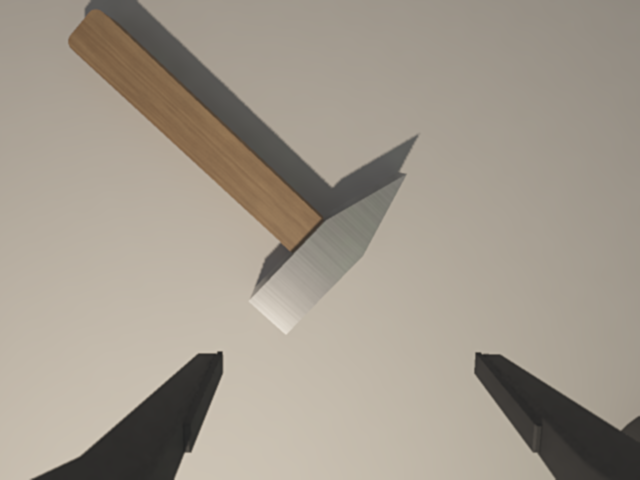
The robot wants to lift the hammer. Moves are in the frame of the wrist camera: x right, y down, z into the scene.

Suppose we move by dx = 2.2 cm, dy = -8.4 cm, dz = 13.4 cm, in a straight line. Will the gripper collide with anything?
No

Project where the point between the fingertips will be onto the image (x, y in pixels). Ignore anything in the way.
(377, 136)

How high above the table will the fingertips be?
4.5 cm

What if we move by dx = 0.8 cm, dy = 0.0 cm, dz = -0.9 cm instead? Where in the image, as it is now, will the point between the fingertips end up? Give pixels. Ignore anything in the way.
(386, 370)

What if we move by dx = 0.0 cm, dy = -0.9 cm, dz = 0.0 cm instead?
(349, 327)
